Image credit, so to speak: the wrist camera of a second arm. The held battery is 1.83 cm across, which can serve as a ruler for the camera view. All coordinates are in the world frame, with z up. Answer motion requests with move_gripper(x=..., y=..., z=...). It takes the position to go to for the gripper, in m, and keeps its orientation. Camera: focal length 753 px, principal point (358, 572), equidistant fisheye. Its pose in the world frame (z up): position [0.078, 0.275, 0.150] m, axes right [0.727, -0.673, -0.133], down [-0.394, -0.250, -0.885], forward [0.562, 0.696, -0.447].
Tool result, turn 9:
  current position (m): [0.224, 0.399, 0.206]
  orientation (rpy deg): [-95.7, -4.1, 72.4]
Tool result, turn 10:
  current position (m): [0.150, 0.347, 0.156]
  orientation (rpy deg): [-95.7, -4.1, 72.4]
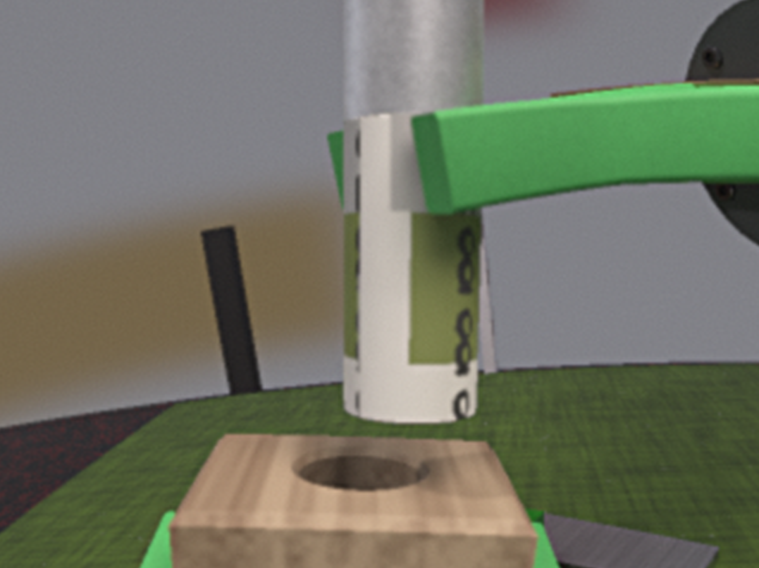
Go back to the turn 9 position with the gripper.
move_gripper(x=0.224, y=0.399, z=0.206)
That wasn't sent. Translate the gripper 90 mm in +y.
move_gripper(x=0.150, y=0.437, z=0.156)
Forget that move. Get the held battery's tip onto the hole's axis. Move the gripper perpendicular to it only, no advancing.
move_gripper(x=0.150, y=0.357, z=0.157)
